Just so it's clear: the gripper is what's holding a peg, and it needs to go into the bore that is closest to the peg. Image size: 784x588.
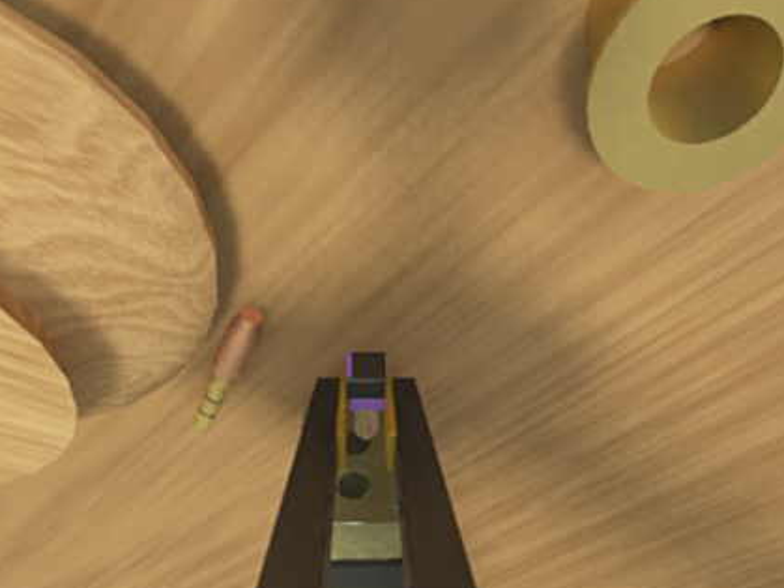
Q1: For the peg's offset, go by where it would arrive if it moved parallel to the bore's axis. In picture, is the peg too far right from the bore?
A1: Yes
